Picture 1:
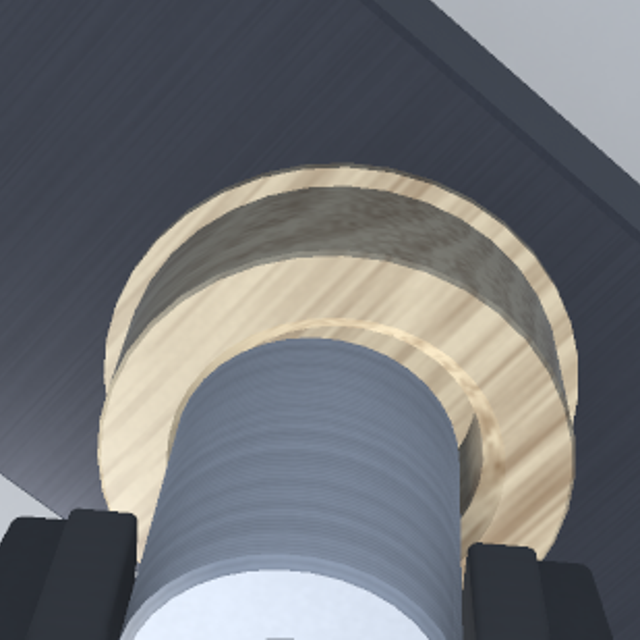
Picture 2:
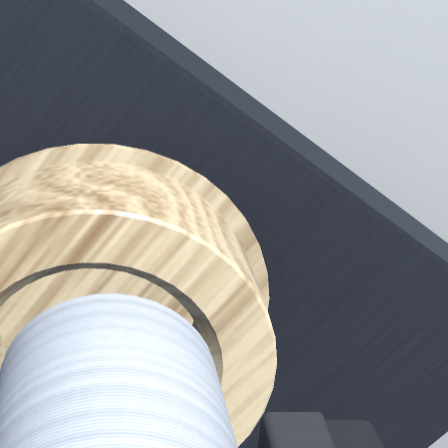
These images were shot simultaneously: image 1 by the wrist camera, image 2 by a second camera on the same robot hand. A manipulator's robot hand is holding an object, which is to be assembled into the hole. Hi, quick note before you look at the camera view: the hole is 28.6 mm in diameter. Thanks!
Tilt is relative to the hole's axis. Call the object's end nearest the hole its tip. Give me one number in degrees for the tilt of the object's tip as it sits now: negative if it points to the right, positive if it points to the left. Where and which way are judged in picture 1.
-2°
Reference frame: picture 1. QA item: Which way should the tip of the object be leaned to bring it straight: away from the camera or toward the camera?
The tip should be leaned 3° away from the camera.
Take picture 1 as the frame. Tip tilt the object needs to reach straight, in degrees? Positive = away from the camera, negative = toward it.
+3°
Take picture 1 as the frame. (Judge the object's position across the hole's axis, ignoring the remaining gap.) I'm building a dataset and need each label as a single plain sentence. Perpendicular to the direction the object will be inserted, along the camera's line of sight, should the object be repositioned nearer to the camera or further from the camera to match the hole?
It should be repositioned further from the camera.
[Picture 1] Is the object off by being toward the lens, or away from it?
Toward the lens, 1 mm.
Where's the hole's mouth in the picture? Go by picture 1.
(335, 467)
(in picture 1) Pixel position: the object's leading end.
(316, 459)
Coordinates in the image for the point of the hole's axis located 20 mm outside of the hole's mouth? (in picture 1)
(326, 610)
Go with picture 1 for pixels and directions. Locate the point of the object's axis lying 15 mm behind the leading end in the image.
(302, 568)
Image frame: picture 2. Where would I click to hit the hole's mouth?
(92, 374)
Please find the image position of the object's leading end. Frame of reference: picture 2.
(107, 387)
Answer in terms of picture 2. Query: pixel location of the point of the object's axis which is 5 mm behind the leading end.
(109, 414)
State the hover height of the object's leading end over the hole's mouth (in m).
0.001
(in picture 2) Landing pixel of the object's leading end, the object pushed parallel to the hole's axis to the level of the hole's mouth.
(107, 382)
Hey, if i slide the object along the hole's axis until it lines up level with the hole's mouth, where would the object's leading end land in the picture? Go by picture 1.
(316, 454)
